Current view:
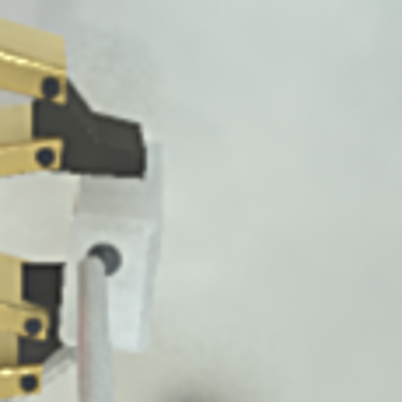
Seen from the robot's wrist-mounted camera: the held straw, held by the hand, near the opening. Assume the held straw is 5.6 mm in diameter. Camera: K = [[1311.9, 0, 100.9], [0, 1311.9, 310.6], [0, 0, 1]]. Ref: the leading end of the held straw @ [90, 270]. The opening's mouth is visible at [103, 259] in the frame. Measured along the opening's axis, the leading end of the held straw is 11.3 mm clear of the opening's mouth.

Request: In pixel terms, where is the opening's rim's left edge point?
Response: [85, 256]
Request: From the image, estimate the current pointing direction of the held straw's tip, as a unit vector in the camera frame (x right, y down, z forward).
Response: [-0.02, -0.31, 0.95]
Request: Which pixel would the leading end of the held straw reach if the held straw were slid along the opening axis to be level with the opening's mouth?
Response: [95, 246]
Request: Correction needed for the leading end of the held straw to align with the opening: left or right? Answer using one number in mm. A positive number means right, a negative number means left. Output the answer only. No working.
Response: 2.2
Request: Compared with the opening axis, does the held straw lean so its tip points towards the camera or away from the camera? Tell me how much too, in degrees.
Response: Away, 9 degrees
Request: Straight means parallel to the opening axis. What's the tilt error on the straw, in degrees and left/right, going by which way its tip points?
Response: 4° left
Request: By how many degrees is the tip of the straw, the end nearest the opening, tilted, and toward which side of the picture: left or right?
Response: 4° to the left
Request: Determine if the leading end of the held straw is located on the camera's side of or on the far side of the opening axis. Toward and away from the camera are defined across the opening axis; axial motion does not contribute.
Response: Camera's side
